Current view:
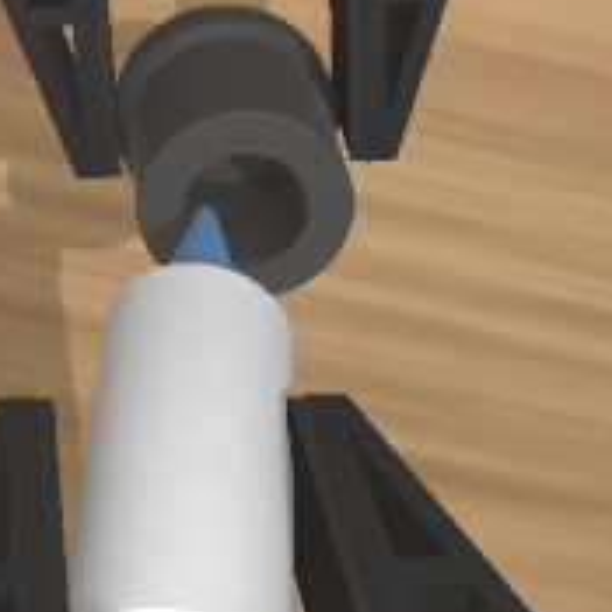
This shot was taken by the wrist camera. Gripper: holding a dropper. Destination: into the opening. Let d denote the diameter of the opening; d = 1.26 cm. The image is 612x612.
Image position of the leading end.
(205,214)
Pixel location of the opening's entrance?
(245,209)
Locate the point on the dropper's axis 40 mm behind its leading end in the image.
(182,551)
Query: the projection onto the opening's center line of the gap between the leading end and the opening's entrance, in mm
2.9 mm
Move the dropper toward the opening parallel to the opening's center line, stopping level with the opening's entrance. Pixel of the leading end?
(202,199)
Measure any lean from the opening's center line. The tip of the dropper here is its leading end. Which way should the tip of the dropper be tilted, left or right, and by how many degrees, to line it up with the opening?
Left, 9 degrees
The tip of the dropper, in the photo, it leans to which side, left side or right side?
right
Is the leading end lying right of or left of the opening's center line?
left
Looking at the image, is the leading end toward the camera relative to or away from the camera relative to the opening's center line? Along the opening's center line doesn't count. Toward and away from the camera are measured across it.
toward
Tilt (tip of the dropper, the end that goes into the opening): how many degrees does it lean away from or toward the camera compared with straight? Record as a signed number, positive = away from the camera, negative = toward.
-6°
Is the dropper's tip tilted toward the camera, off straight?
Yes.
